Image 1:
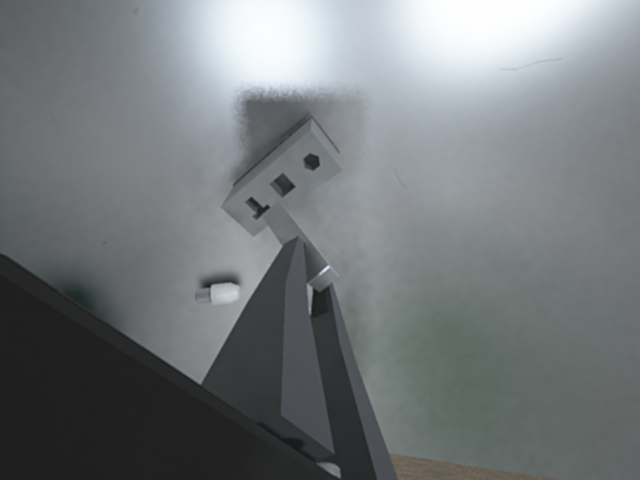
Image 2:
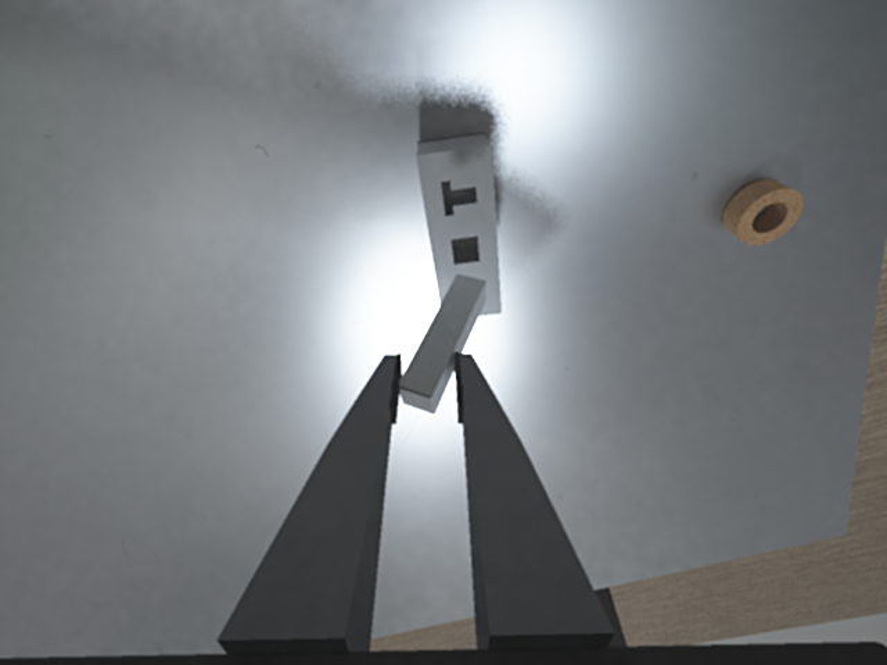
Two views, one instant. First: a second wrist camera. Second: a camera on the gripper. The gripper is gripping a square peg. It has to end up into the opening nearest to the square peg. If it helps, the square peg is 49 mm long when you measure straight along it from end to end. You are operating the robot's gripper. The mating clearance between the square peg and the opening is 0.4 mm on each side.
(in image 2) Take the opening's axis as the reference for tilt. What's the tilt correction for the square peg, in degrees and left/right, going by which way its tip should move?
26° left

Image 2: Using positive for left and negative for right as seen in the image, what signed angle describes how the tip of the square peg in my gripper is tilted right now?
-26°

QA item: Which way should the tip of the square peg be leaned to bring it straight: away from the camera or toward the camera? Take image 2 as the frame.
The tip should be leaned 17° away from the camera.

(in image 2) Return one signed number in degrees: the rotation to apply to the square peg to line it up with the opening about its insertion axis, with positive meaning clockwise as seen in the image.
-8

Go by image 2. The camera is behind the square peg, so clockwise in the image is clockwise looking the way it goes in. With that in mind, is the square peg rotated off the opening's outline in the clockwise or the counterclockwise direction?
It's rotated off in the clockwise direction.
